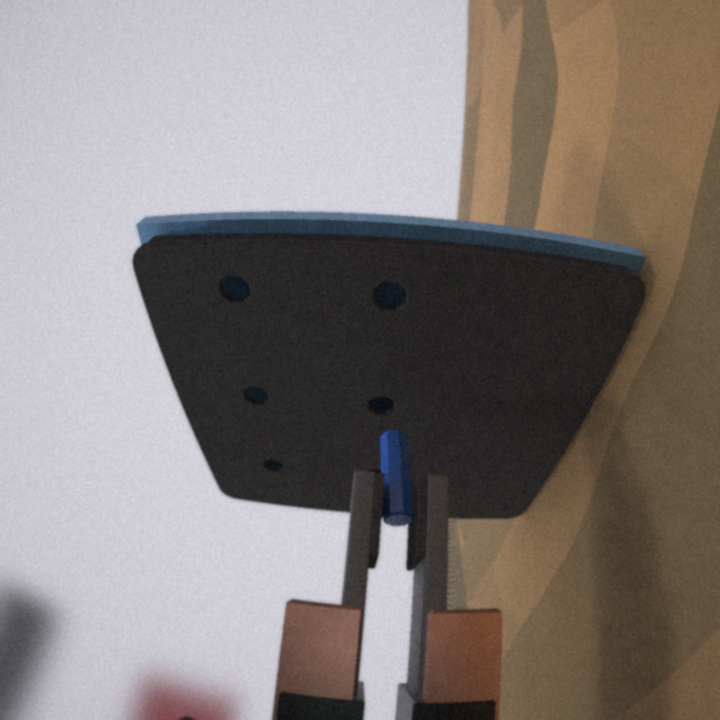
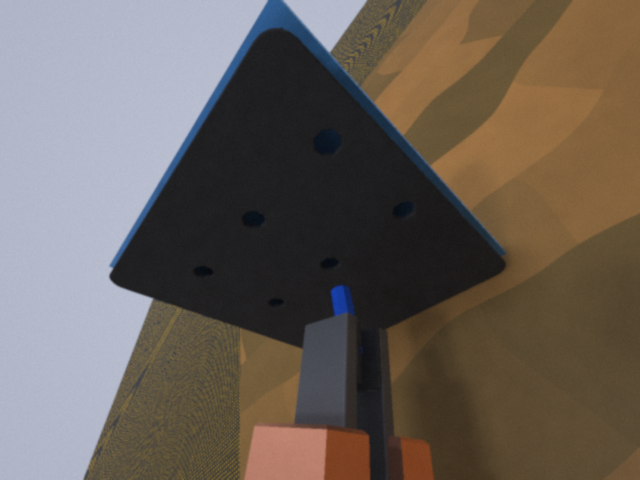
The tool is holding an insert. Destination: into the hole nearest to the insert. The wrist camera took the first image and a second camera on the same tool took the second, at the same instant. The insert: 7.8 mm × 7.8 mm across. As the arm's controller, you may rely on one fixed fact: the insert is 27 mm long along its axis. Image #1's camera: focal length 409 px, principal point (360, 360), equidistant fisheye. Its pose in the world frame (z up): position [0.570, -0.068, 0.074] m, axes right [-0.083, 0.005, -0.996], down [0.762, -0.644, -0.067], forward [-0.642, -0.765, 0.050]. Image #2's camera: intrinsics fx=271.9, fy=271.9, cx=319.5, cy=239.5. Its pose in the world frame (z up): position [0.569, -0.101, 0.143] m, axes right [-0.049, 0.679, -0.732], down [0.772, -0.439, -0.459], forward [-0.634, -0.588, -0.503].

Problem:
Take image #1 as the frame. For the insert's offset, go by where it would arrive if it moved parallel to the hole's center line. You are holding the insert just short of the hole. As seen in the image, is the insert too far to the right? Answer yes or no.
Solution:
Yes
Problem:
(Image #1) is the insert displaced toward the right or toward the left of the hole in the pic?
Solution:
toward the right
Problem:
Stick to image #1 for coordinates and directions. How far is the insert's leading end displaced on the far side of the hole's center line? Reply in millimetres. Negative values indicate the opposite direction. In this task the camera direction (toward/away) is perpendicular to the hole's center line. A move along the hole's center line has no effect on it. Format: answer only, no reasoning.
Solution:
0
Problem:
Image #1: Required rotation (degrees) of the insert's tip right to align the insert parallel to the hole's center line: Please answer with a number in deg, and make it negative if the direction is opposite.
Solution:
4
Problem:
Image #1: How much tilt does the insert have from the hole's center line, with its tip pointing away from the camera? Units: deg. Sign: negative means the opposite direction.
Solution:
0
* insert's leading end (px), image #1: (394, 436)
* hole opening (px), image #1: (381, 406)
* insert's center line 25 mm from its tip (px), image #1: (398, 513)
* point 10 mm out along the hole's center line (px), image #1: (380, 431)
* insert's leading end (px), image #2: (340, 289)
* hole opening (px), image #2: (330, 264)
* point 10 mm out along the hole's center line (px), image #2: (331, 282)
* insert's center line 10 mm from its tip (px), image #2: (344, 311)
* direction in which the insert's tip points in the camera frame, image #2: [-0.10, -0.73, 0.67]
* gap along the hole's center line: 12 mm
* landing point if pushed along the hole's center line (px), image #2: (337, 267)
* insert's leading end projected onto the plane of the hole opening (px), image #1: (395, 405)
